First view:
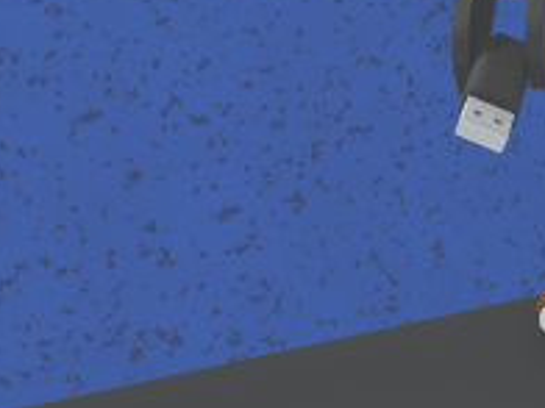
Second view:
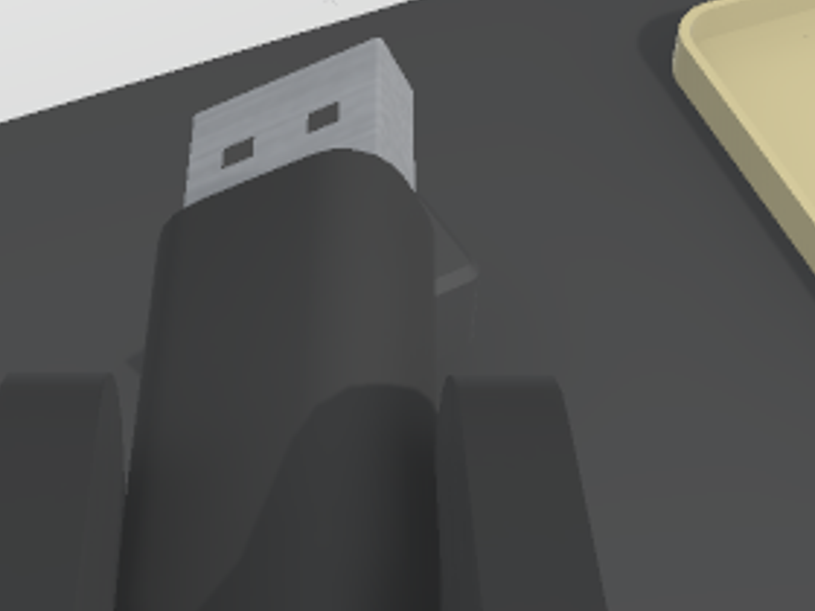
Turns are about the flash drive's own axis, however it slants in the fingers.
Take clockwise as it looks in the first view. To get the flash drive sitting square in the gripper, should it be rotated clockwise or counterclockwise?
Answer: counterclockwise

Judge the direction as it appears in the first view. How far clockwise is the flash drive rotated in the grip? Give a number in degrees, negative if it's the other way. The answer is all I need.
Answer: +28.5

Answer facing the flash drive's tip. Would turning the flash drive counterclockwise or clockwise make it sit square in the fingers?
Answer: counterclockwise

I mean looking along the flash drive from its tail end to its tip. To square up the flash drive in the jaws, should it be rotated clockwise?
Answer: yes
